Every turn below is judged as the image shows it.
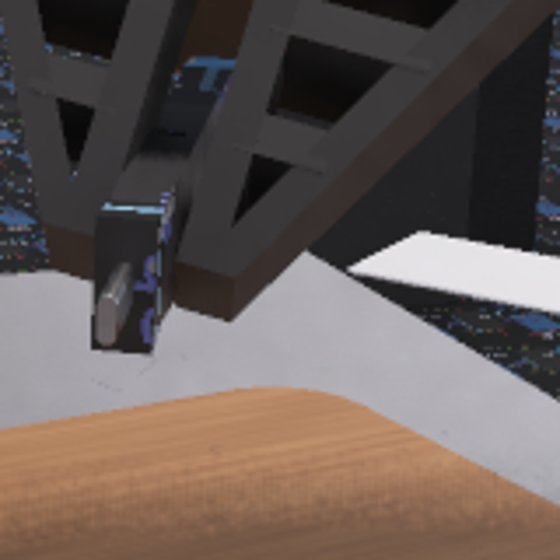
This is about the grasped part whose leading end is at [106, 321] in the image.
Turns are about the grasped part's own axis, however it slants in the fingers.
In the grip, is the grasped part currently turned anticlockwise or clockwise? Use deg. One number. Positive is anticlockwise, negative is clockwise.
12
